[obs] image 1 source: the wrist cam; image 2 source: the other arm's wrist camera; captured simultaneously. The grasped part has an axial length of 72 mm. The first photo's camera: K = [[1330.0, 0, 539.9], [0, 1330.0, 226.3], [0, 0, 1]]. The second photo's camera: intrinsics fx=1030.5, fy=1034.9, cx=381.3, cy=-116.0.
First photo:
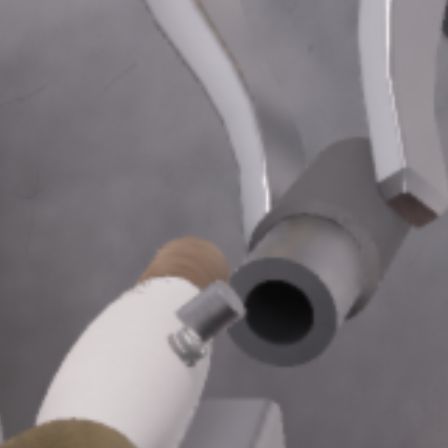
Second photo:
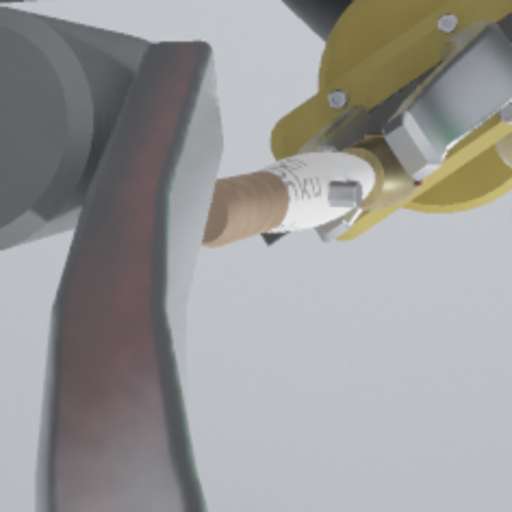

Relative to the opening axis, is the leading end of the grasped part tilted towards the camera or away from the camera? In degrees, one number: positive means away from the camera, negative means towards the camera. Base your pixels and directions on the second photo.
14
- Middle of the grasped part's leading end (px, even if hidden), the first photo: [192, 270]
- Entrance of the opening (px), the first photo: [278, 312]
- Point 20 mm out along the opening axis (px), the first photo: [215, 402]
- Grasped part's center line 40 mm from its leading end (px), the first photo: [105, 432]
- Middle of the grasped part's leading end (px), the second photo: [204, 215]
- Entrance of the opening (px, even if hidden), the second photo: [157, 121]
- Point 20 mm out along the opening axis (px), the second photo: [206, 120]
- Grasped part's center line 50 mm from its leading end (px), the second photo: [359, 176]
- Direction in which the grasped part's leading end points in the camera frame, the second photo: [-0.32, -0.18, -0.93]
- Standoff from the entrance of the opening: 1.22 cm
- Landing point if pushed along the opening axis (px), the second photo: [173, 227]
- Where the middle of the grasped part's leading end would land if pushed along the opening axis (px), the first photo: [234, 225]
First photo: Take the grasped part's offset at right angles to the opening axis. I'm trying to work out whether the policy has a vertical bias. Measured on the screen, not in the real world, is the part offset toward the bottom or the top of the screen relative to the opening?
Top
